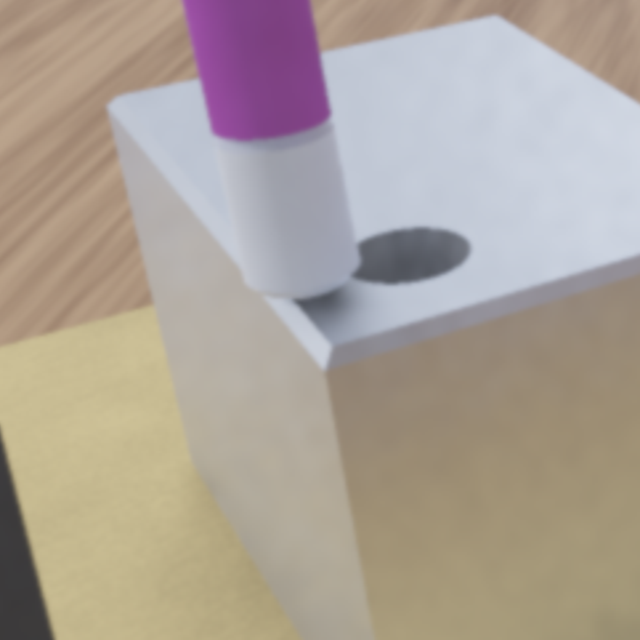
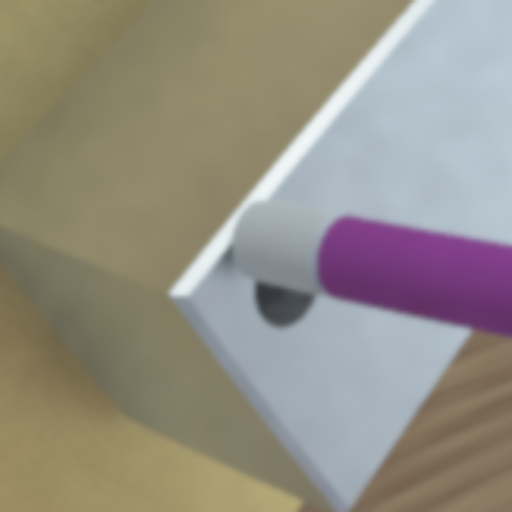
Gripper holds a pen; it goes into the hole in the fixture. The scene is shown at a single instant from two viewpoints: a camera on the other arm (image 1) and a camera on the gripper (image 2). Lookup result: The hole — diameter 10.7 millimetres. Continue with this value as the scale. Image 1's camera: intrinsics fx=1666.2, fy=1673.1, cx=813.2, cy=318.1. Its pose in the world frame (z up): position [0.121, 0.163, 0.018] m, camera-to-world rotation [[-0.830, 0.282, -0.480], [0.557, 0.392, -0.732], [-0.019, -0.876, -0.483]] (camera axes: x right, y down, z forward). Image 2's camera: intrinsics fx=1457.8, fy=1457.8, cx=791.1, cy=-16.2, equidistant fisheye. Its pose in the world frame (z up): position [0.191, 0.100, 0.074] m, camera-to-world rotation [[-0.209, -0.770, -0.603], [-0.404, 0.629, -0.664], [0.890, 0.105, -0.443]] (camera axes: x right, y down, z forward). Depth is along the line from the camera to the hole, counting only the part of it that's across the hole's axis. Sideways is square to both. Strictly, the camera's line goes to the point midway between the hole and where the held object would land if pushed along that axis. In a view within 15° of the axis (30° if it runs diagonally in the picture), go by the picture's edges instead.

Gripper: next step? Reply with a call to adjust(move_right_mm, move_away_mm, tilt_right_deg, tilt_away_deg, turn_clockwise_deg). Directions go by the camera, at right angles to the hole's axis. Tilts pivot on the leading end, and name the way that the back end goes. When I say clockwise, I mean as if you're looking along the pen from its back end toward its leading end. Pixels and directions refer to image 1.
adjust(8.3, 3.3, 1, -5, 0)
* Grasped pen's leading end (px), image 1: (304, 281)
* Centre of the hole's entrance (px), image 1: (406, 254)
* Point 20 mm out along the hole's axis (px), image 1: (371, 24)
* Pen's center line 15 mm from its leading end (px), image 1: (267, 101)
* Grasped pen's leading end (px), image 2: (253, 237)
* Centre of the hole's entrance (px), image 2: (287, 283)
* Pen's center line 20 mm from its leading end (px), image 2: (392, 267)
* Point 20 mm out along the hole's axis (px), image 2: (417, 325)
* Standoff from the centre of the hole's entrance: 1 mm
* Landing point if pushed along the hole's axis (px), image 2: (249, 236)
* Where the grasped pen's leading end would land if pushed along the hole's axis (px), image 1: (306, 288)
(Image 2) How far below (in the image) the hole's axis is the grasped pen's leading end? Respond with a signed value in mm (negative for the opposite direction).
-4
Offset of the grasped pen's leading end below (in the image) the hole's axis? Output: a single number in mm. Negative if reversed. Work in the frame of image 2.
-4
